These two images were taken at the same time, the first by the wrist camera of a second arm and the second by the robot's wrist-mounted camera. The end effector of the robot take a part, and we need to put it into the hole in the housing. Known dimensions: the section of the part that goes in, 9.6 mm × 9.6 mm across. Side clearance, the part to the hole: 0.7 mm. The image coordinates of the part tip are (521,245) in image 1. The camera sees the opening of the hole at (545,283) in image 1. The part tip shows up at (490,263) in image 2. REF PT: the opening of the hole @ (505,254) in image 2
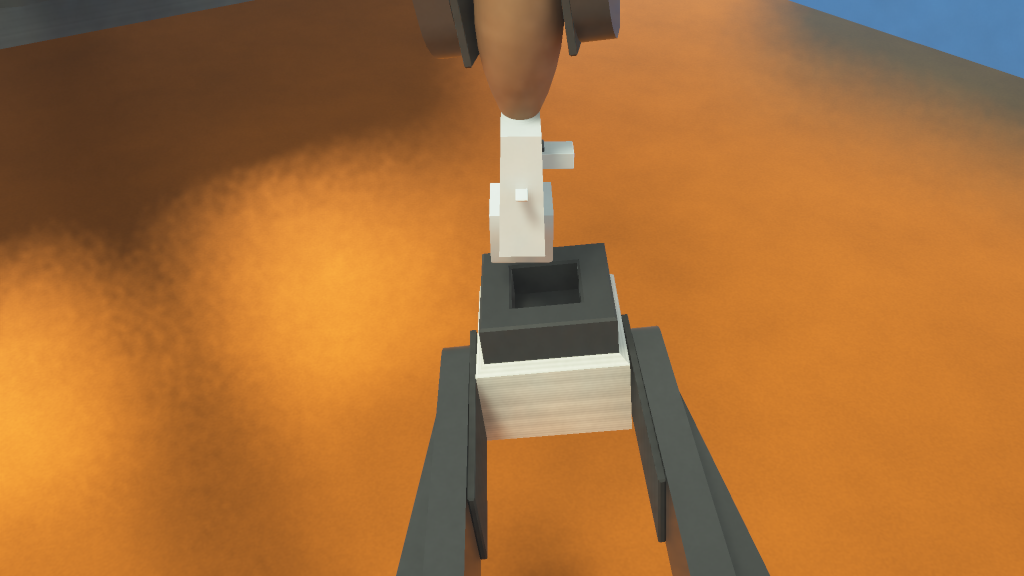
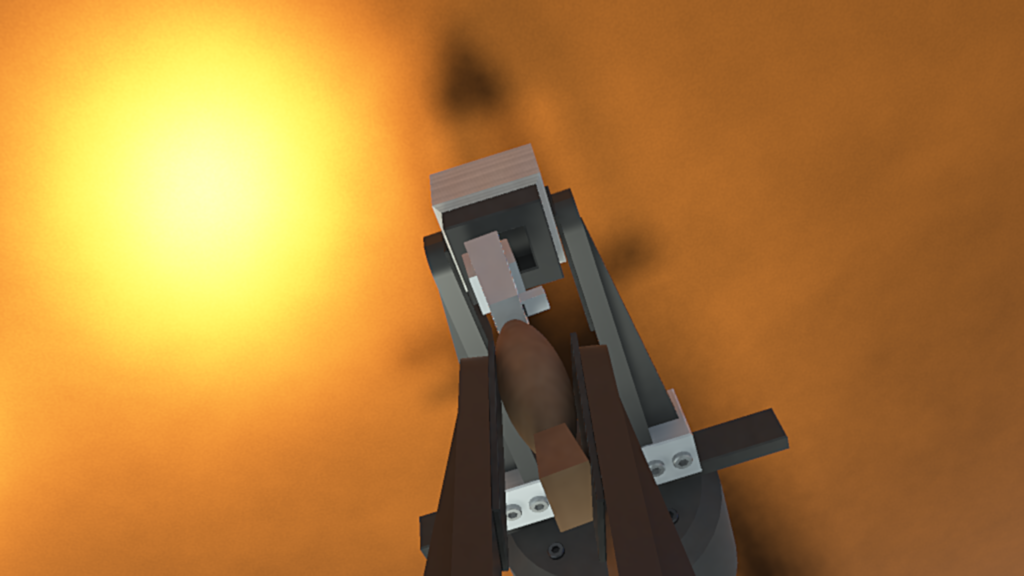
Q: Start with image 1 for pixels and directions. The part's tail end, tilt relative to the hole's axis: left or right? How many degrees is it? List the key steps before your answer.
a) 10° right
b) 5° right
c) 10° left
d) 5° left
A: Leading end at (521,245)
30 mm back along its center line: (519,67)
If it were straight, that would be at (499,66)
The difference has a component of 20.0 px right
At about 7.23 px/mm, that's 20.0 / 7.23 = 2.8 mm
Its tail end leans asin(2.8 / 30) = 5° that way, so its leading end points left
Final answer: b

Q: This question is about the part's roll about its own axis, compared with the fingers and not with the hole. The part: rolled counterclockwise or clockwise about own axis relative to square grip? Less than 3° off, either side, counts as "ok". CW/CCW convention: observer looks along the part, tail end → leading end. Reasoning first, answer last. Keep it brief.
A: Across its leading end, its midline runs from (493,246) to (549,245)
Square in the fingers, that would run from (493,243) to (549,248)
So it's rolled about 11° counterclockwise
Final answer: Counterclockwise

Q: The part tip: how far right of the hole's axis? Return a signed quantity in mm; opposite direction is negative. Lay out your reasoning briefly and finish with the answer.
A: Leading end at (521,245), hole at (545,283)
Gap along the axis ≈ 5.8 mm
Pushed straight in, it lands at (525,274)
Its miss has a component of 19.0 px left
Scale that way ≈ 6.12 px/mm
Offset = 19.0 / 6.12 = 3.1 mm
Final answer: -3.1

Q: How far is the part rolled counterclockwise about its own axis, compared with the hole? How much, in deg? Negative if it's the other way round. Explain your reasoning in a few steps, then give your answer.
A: Across its leading end, its midline runs from (493,246) to (549,245)
Matched to the hole, that would run from (493,246) to (549,245)
So it's rolled about 0°
Final answer: 0

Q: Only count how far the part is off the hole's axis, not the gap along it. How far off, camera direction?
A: 3.0 mm too far from the camera.

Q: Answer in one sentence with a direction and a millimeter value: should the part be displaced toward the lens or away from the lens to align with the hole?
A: It should be displaced 3.0 mm toward the lens.

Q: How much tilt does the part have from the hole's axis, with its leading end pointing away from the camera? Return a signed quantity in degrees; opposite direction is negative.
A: 2

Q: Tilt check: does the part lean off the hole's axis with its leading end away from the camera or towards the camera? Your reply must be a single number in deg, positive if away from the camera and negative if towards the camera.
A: 2
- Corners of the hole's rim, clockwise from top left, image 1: (511,266), (576,260), (581,300), (511,307)
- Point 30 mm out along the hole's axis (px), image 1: (527,111)
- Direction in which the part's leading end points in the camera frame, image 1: [0.01, 0.79, 0.61]
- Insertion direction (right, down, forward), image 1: [0.10, 0.80, 0.59]
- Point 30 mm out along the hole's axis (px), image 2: (524,344)
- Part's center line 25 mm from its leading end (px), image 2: (517,339)
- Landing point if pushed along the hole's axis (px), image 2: (487,248)
